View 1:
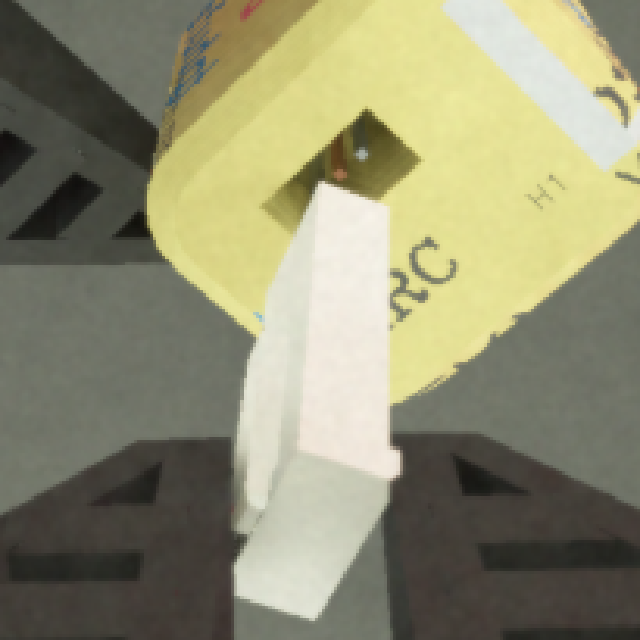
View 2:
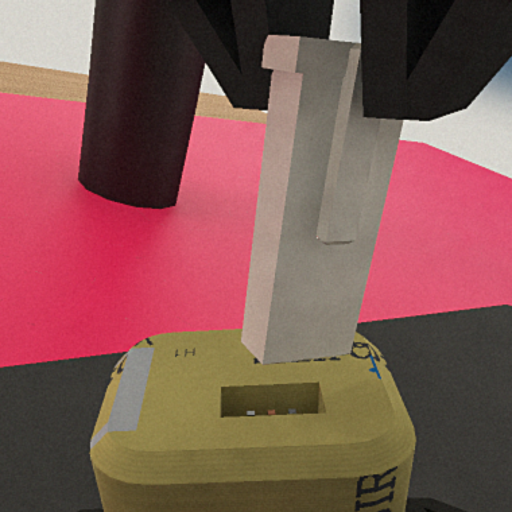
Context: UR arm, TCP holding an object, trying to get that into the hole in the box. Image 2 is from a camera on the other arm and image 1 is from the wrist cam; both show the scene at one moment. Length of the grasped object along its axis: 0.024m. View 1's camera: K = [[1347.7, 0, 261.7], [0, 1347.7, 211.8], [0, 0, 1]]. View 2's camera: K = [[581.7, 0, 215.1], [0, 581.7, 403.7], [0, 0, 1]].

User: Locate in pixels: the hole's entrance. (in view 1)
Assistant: (340, 183)
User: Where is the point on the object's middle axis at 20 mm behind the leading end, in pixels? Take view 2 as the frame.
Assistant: (336, 107)
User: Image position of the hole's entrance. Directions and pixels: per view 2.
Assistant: (271, 399)
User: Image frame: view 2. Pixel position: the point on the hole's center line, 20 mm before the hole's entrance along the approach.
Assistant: (267, 181)
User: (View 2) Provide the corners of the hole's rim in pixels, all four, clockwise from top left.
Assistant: (220, 386), (319, 382), (326, 412), (219, 417)
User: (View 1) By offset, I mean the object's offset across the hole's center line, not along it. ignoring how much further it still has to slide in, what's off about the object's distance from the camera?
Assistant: it's too far
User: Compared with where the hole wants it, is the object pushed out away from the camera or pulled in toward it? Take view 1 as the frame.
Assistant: Pushed out
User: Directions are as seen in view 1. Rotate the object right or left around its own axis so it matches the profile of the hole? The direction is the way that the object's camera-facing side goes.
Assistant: right
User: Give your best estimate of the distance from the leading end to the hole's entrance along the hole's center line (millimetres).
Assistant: 4.7 mm
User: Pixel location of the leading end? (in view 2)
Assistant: (295, 350)
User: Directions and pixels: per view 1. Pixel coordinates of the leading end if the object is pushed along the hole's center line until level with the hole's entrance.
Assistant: (324, 215)
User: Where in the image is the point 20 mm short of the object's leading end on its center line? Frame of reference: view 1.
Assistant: (311, 477)
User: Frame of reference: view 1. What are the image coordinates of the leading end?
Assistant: (327, 247)
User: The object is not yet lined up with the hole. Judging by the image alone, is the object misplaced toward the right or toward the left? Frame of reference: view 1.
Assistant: Toward the left
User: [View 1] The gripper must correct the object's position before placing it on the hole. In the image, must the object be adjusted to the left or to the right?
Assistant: To the right
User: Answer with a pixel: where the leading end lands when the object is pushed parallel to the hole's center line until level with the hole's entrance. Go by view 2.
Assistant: (294, 393)
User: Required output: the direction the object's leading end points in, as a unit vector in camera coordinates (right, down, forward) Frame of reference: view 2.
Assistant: [-0.08, 0.85, 0.53]
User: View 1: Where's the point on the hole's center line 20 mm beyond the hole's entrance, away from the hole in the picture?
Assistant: (356, 344)
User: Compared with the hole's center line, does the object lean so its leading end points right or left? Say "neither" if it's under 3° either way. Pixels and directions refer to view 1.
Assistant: right
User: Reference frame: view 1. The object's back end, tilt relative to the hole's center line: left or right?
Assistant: left
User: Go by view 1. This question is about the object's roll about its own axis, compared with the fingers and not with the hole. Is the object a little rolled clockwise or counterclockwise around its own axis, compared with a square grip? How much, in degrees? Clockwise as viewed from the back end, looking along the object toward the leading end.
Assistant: clockwise, 23°
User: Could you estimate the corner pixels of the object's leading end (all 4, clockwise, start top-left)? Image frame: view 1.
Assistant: (320, 179), (389, 204), (333, 311), (268, 289)
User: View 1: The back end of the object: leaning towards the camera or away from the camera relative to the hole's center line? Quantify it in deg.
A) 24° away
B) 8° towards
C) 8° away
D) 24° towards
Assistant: C
